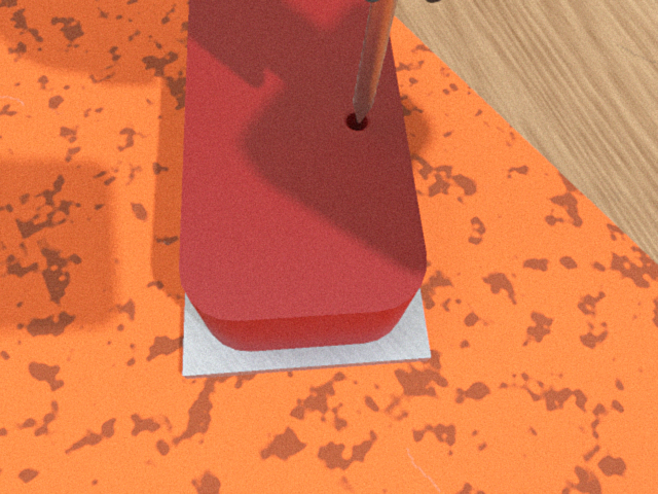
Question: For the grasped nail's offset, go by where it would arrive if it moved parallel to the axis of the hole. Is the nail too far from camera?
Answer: No

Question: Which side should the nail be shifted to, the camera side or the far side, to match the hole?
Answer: The far side, 2.4 mm.

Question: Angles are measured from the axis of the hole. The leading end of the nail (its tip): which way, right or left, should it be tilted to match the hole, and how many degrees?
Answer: Right, 2°

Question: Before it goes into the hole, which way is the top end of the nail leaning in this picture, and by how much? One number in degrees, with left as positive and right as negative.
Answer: -2°

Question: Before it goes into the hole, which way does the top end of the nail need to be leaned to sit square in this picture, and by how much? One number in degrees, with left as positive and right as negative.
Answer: 2°
